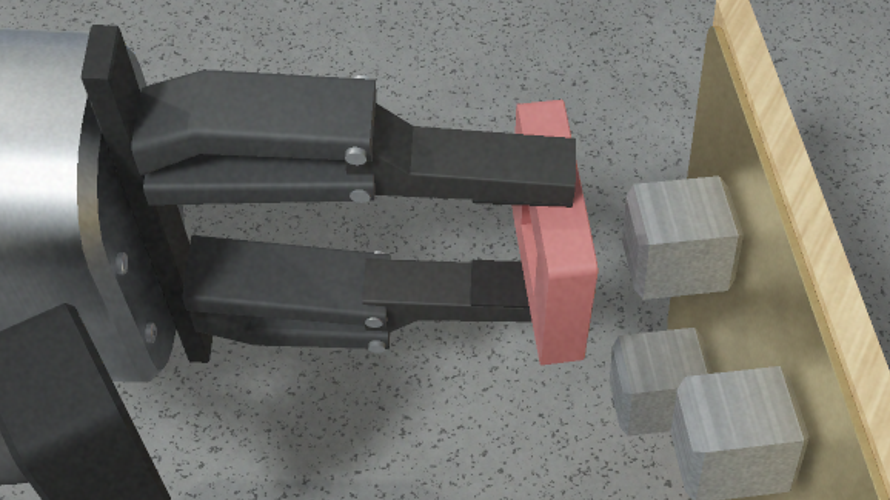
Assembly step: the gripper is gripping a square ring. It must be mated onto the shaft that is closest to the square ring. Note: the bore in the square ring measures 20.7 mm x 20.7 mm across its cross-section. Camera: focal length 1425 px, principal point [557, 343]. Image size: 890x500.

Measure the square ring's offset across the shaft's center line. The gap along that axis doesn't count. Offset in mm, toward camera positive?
-3.4 mm

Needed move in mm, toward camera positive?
3.4 mm

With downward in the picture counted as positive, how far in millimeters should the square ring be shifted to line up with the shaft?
+3.7 mm

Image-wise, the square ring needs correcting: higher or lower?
Lower
